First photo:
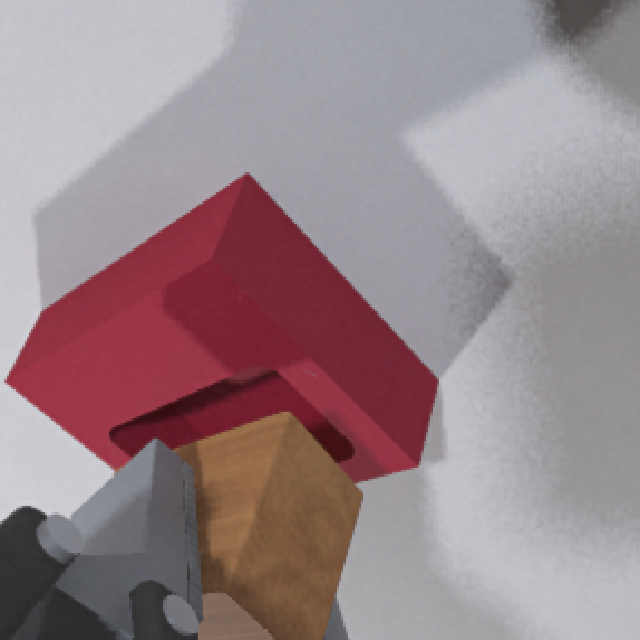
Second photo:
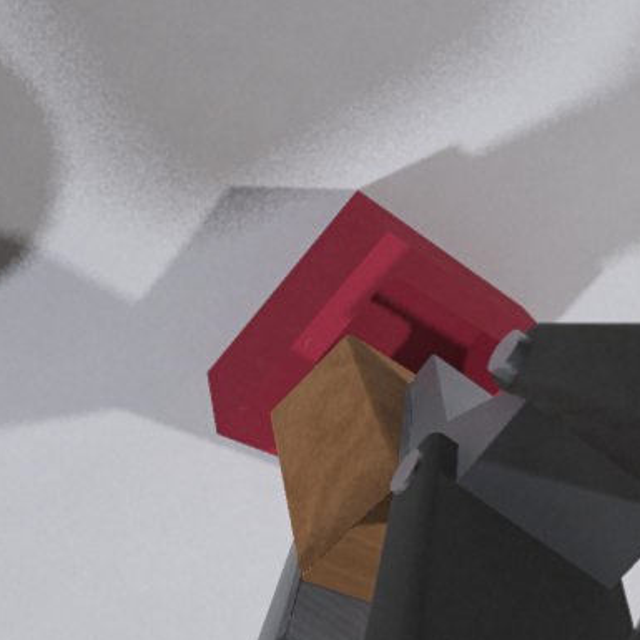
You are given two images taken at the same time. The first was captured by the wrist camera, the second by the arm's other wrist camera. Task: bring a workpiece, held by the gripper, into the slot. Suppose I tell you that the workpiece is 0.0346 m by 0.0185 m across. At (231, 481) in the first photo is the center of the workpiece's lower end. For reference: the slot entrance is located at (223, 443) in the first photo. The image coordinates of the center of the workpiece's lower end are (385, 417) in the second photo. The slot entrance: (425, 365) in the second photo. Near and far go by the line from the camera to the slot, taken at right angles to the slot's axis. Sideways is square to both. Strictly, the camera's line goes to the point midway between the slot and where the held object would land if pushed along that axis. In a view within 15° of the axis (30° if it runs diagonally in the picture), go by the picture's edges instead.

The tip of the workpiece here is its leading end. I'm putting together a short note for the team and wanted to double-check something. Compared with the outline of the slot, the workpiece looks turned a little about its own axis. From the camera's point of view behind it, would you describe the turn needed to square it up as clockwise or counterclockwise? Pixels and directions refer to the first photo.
Counterclockwise
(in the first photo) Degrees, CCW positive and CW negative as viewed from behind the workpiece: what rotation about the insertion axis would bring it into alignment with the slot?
3°
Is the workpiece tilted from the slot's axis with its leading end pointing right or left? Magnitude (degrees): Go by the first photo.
right, 1 degree
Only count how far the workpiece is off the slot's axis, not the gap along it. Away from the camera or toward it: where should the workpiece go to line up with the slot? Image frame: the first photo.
Away from it
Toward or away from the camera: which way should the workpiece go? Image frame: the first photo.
Away from the camera
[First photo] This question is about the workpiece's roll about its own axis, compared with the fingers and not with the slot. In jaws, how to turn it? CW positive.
-6°
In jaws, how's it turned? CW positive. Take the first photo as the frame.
+6°
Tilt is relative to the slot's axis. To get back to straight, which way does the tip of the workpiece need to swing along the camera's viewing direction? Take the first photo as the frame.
Toward the camera
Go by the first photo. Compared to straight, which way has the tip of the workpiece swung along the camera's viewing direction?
Away from the camera
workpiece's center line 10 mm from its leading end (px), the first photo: (211, 535)
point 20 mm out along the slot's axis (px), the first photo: (188, 540)
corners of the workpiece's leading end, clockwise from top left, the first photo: (113, 469), (288, 409), (366, 496), (187, 538)
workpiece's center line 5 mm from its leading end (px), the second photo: (393, 439)
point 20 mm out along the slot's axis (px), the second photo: (467, 436)
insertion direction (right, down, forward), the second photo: [-0.34, -0.46, 0.82]
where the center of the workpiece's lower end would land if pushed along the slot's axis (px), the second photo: (358, 360)
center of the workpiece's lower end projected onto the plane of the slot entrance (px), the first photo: (259, 401)
